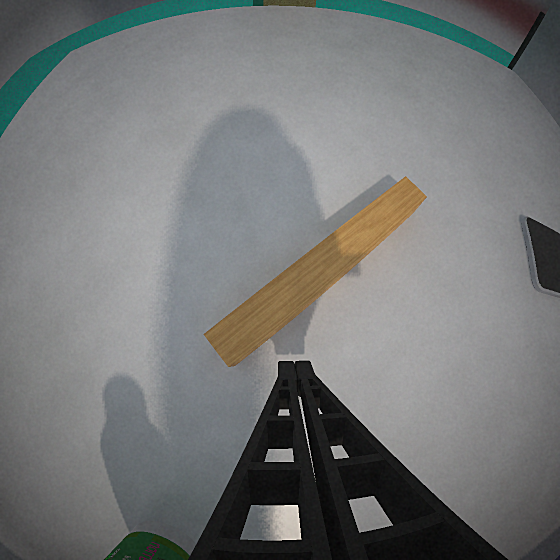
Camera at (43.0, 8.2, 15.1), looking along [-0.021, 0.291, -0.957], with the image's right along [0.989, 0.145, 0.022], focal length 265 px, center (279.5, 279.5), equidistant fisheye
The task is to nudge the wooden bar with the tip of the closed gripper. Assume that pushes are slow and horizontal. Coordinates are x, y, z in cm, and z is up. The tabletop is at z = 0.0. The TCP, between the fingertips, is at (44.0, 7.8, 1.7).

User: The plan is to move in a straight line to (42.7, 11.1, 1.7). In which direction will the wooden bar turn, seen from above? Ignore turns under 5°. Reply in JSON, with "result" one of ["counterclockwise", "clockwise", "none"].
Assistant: {"result": "clockwise"}

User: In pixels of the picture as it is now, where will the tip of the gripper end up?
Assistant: (277, 301)

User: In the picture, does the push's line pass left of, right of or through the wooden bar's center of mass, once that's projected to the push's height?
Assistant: Left of it
